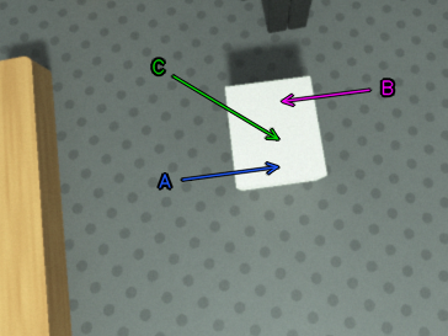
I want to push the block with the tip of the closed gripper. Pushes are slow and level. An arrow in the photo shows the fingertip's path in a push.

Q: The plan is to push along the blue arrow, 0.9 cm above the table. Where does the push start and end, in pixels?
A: From [182, 179] to [277, 167]

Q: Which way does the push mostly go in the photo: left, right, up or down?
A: right

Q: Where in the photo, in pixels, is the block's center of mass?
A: [273, 136]

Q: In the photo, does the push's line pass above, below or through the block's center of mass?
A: Below it

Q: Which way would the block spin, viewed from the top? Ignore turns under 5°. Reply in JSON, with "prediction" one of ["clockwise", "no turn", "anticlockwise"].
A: {"prediction": "anticlockwise"}
